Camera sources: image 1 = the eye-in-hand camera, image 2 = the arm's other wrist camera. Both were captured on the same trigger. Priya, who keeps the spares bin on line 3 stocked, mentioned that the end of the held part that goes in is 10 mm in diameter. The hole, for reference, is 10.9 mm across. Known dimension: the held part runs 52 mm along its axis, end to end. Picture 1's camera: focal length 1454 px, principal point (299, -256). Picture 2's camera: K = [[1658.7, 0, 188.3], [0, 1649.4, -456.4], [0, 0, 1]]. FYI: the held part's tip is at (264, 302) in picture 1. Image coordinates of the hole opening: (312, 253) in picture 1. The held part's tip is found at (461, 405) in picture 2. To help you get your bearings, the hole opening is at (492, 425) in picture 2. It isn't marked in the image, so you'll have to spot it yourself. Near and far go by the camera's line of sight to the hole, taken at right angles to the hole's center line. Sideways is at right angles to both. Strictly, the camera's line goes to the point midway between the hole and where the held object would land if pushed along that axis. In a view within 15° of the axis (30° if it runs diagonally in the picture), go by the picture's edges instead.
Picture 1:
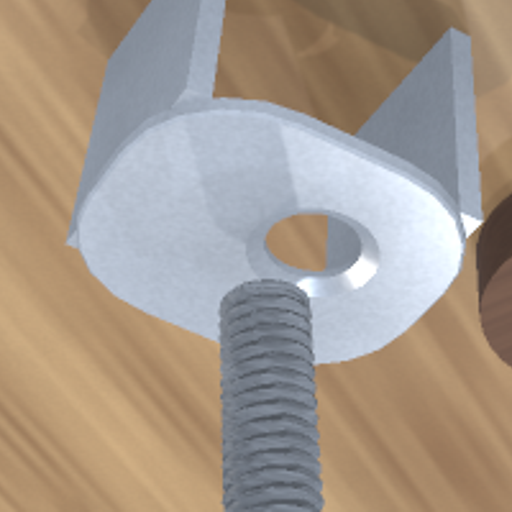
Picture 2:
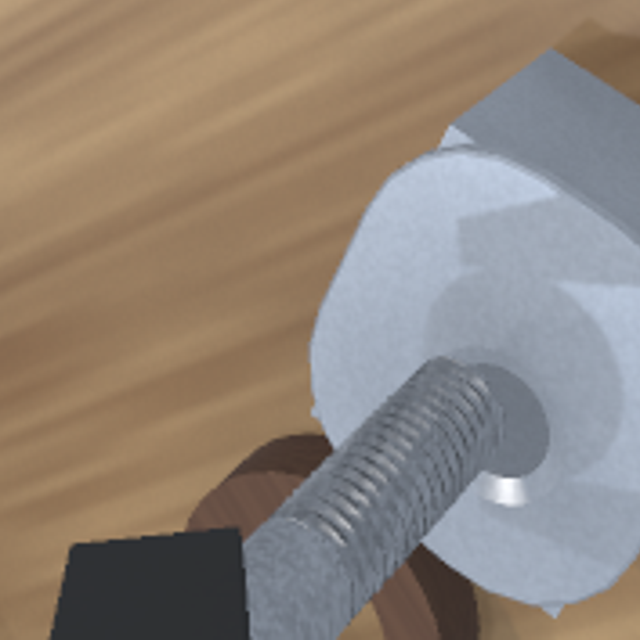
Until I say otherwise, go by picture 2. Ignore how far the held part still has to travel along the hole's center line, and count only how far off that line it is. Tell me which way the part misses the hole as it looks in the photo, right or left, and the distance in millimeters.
Left, 3 millimeters

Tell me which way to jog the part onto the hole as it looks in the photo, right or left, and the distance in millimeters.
Right, 3 millimeters

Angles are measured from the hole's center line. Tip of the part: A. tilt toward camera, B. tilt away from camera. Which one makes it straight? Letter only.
B

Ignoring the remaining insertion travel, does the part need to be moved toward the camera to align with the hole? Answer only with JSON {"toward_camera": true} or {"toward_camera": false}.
{"toward_camera": false}

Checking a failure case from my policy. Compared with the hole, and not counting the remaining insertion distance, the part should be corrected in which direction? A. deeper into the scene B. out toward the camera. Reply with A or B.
A

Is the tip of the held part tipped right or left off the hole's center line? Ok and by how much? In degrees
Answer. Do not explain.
1° right

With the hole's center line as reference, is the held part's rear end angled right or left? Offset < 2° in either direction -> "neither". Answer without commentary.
neither

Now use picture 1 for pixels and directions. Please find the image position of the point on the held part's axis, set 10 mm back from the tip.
(268, 393)

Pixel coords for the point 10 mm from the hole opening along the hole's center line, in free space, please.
(308, 332)

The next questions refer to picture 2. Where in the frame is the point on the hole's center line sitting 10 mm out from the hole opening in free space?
(451, 475)

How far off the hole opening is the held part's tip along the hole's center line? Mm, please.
7 mm

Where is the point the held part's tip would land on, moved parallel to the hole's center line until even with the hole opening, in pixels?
(488, 375)

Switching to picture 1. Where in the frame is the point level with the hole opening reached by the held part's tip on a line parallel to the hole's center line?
(269, 251)

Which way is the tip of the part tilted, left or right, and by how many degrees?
Left, 7 degrees
